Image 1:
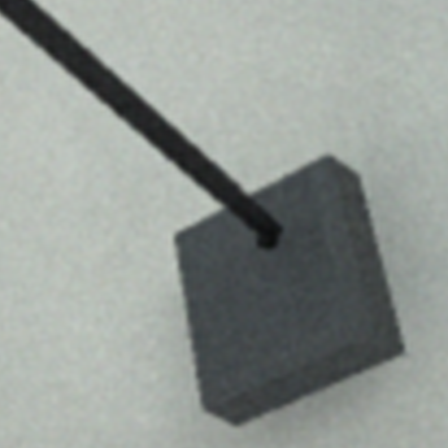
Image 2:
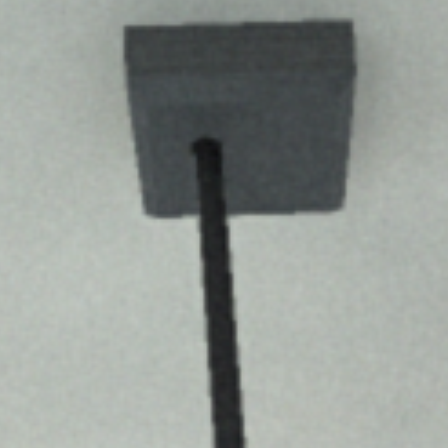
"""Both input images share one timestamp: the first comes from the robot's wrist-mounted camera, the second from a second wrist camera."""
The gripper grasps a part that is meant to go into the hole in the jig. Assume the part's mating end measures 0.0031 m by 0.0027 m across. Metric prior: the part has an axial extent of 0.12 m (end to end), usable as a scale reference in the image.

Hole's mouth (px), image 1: (269, 236)
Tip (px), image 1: (270, 230)
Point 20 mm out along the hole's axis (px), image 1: (160, 170)
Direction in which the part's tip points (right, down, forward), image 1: [0.60, 0.48, 0.64]
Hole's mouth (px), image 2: (206, 147)
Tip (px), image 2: (208, 150)
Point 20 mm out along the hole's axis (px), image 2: (211, 310)
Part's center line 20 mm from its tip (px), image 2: (218, 295)
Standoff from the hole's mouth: 1 mm
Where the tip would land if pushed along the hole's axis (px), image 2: (207, 141)
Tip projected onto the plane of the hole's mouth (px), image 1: (276, 234)

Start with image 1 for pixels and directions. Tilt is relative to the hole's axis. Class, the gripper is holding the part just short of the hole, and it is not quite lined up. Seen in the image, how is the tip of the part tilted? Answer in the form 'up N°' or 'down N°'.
down 6°

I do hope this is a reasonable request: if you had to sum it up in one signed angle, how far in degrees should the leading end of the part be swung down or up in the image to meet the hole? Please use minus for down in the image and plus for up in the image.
+6°

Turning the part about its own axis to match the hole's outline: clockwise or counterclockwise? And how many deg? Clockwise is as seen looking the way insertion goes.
Unclear from this view: somewhere between 26 deg clockwise and 11 deg counterclockwise. A closer look or another angle would help.

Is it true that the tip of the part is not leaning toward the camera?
Yes

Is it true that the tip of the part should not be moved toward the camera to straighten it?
No

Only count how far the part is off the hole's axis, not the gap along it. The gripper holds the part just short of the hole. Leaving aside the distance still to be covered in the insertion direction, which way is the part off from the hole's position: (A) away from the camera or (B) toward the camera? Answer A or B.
B

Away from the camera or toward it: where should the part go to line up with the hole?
Away from it
